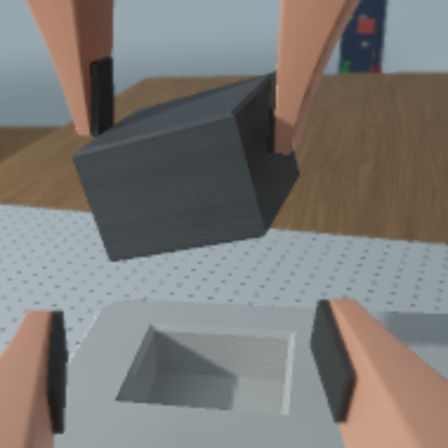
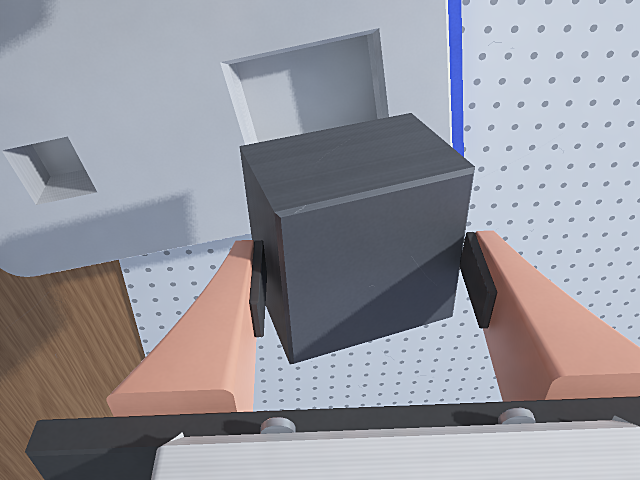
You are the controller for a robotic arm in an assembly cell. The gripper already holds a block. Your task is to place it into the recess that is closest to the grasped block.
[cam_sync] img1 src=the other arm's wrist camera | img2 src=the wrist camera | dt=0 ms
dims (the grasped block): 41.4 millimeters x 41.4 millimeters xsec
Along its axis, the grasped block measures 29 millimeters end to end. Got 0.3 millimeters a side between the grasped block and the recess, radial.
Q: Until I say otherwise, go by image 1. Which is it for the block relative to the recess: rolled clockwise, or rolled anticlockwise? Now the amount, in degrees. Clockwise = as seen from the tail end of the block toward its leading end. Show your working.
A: Across its leading end, its midline runs from x=142, y=231 to x=282, y=205
Matched to the recess, that would run from x=139, y=235 to x=283, y=201
So it's rolled about 9° clockwise
So: clockwise, 9°

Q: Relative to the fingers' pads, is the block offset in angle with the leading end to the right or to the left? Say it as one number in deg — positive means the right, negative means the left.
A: +18

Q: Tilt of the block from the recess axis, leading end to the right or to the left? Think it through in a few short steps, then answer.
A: Leading end at x=208, y=219
20 mm back along its center line: x=187, y=146
If it were straight, that would be at x=207, y=143
The difference has a component of 20.3 px to the left
At about 3.99 px/mm, that's 20.3 / 3.99 = 5.1 mm
Its tail end leans asin(5.1 / 20) = 15° that way, so its leading end points to the right
So: right

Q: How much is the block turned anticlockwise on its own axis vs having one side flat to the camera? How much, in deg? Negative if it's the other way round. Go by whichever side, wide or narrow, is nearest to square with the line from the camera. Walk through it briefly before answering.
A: Across its leading end, its midline runs from x=142, y=231 to x=282, y=205
Square to the camera, that would run from x=137, y=241 to x=282, y=196
So it's rolled about 22° clockwise
So: -22

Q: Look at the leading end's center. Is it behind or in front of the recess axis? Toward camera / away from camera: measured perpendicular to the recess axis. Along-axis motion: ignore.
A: behind

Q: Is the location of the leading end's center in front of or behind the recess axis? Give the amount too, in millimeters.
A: behind, 1.4 mm

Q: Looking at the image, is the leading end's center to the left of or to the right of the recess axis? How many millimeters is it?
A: right, 0.1 mm

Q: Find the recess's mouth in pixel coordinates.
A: x=211, y=363

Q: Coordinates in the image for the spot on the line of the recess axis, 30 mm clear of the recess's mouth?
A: x=209, y=267

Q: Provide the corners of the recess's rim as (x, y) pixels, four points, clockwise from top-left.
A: x=154, y=325, x=289, y=333, x=281, y=410, x=122, y=397

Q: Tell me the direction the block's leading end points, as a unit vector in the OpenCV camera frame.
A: [0.32, 0.87, 0.37]

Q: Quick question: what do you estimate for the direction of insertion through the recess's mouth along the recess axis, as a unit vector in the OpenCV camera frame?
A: [0.07, 0.89, 0.44]

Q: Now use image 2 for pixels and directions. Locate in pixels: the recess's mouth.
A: x=313, y=117

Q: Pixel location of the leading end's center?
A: x=329, y=203

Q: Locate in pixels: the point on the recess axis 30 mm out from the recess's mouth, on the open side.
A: x=323, y=170

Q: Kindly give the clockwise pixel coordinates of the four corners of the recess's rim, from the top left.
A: x=228, y=67, x=373, y=35, x=388, y=161, x=263, y=186

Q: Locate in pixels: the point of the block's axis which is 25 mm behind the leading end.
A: x=370, y=262

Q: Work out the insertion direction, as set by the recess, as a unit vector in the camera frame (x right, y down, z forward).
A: [-0.08, -0.63, 0.77]

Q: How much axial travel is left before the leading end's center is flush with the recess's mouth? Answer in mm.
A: 43.2 mm

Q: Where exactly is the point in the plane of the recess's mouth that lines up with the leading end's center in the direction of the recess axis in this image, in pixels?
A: x=315, y=121

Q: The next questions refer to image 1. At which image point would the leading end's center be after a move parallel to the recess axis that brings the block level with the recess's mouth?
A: x=211, y=361
